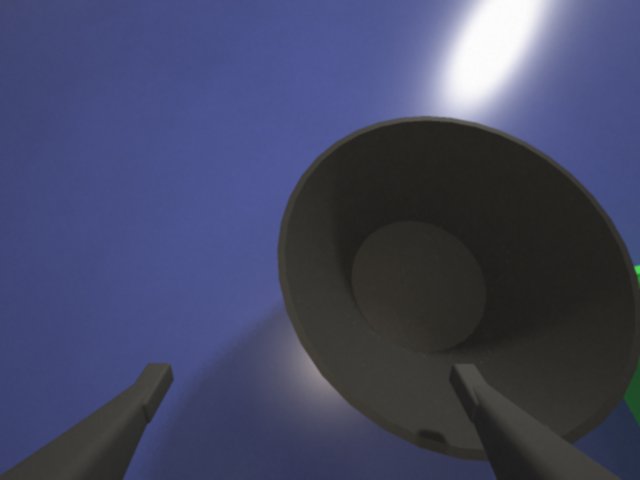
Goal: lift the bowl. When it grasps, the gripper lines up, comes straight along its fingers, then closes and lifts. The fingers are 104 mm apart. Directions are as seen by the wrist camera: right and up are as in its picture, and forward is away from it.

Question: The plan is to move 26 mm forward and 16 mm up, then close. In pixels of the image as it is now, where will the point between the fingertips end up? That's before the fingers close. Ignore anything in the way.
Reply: (315, 313)

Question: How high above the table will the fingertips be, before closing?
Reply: 49 mm

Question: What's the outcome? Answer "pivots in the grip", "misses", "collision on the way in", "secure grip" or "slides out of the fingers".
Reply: pivots in the grip
